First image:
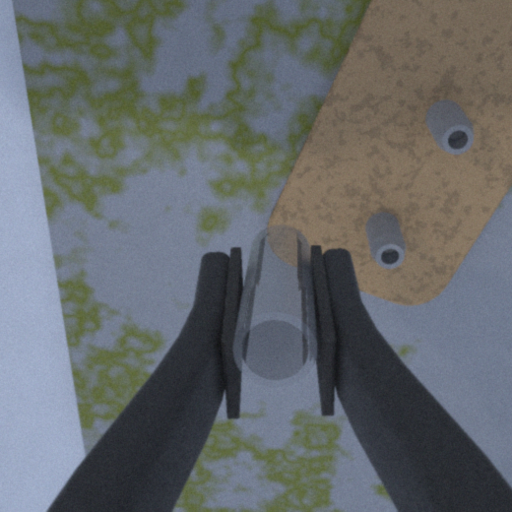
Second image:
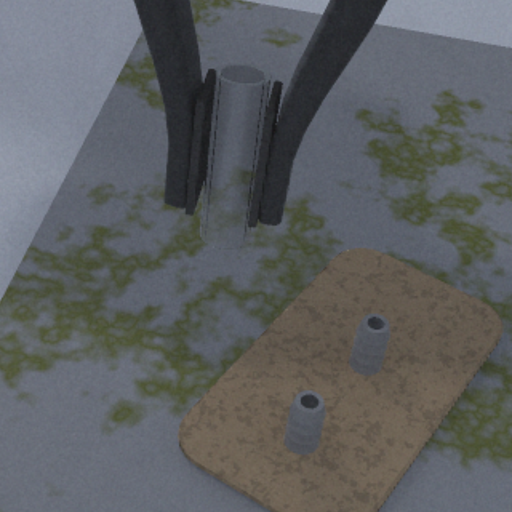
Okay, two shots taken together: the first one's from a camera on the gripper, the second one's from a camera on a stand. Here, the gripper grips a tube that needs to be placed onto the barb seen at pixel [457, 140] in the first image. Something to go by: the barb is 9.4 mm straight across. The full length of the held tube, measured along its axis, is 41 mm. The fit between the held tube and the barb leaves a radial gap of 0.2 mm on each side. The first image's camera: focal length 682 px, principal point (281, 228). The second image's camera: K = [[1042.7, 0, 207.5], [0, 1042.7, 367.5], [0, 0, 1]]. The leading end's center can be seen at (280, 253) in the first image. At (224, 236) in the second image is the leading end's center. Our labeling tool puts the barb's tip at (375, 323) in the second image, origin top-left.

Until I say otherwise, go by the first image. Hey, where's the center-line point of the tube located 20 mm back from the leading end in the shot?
(278, 292)

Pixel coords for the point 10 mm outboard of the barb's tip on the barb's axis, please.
(467, 156)

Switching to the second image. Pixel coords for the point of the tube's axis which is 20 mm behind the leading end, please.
(233, 162)

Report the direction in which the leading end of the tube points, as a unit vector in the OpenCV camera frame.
[-0.09, 0.78, 0.62]

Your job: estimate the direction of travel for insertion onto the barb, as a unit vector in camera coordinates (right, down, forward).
[-0.06, 0.66, 0.75]

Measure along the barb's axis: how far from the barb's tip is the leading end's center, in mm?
31.5 mm

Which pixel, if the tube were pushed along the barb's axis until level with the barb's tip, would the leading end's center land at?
(216, 326)

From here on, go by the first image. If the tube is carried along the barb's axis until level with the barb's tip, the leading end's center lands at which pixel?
(281, 187)

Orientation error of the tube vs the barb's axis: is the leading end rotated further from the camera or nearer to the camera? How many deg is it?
10° further
